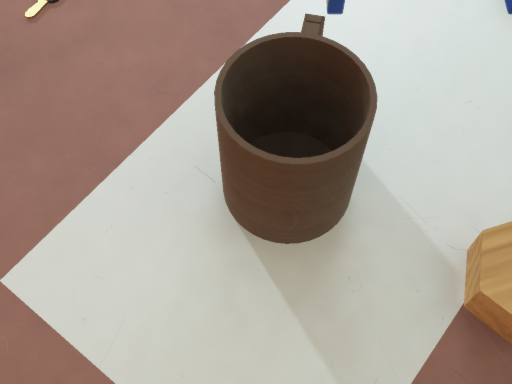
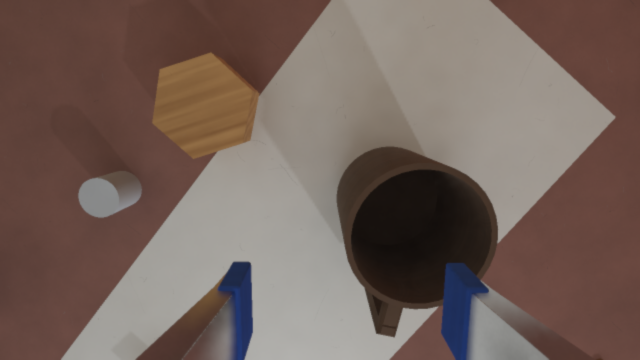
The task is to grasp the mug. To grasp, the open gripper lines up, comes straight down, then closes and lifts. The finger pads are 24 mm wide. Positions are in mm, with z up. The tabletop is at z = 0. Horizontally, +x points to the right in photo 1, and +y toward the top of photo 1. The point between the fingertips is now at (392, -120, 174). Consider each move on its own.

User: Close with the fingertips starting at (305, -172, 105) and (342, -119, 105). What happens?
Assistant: The fingers miss it, and close on air.

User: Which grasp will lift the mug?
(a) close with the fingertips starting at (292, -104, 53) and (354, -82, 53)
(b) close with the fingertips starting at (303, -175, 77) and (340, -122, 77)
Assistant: (b)

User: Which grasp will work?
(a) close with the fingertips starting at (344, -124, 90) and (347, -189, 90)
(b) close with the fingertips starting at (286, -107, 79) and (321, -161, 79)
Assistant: (a)

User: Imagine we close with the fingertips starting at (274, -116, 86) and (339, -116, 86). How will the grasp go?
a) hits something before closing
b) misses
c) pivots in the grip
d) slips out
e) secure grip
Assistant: e

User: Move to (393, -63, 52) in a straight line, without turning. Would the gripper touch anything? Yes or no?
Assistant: Yes

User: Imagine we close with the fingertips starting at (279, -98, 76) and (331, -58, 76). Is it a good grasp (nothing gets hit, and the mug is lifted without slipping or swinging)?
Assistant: No.
